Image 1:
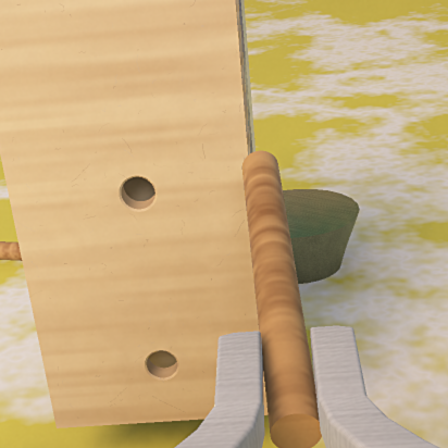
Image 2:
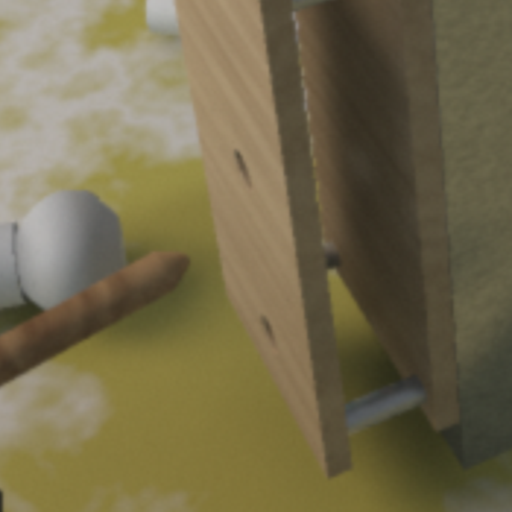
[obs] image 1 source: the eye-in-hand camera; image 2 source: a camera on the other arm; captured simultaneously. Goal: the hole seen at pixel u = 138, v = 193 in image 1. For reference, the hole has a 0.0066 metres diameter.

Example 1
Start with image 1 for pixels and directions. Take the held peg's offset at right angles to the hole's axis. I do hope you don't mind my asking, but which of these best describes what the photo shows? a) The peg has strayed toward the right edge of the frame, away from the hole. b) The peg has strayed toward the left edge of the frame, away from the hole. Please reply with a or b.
a

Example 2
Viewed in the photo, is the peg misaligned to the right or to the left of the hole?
Right

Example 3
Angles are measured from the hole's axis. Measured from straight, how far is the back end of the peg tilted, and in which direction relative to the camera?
8°, away from the camera

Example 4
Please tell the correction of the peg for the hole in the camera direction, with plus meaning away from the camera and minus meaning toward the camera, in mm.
+16.3 mm

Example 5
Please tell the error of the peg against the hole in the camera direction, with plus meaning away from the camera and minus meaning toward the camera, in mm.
-16.3 mm

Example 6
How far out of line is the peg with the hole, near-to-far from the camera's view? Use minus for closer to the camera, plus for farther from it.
-16.3 mm

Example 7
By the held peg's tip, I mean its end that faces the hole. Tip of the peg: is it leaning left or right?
Left.

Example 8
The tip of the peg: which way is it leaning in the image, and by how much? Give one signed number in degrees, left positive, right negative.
4°

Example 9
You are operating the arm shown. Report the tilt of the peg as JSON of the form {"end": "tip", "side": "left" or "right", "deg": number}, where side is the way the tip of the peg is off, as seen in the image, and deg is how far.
{"end": "tip", "side": "left", "deg": 4}
